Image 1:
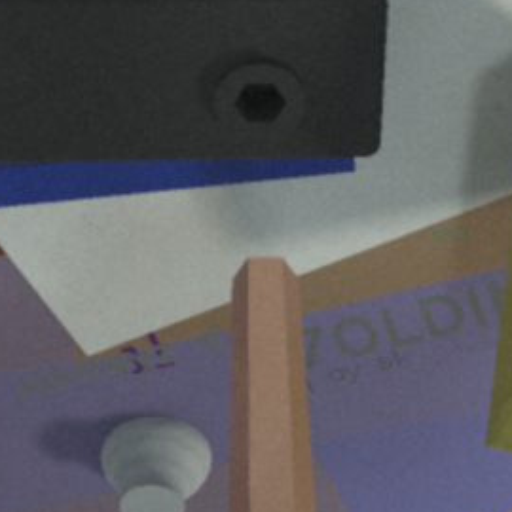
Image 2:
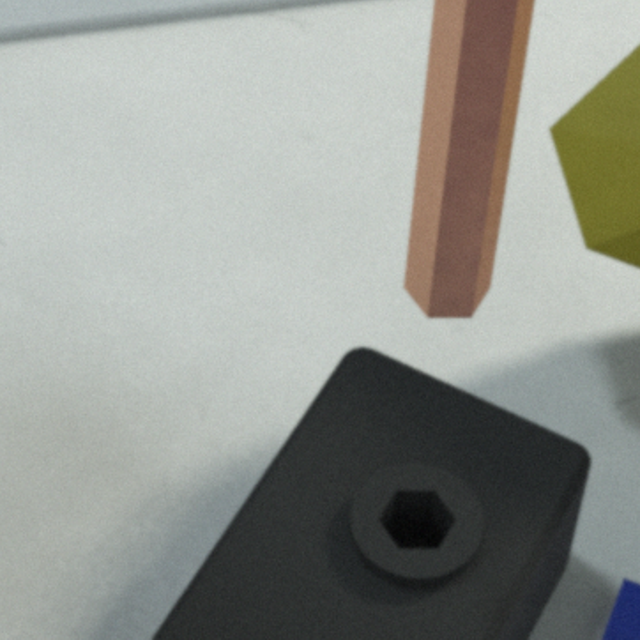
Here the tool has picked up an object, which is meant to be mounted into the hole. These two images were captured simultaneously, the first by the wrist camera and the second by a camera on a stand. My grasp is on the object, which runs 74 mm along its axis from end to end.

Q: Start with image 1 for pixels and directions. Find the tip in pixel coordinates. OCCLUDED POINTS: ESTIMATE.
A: (265, 276)

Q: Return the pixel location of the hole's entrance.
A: (260, 103)

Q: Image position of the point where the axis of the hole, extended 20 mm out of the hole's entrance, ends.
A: (262, 170)

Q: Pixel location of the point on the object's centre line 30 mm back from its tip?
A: (270, 461)

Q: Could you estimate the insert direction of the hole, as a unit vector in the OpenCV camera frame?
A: [0.01, -0.46, 0.89]

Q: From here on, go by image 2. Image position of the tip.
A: (446, 290)

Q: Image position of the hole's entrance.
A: (417, 519)

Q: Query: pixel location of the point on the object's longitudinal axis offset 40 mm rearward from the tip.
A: (481, 21)

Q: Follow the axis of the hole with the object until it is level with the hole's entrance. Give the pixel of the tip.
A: (416, 519)

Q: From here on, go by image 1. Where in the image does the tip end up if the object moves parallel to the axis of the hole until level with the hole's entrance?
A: (259, 102)

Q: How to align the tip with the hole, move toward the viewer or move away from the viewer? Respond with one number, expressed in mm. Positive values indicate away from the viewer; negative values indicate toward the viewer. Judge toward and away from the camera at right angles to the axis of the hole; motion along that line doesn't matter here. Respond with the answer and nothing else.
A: 0.1
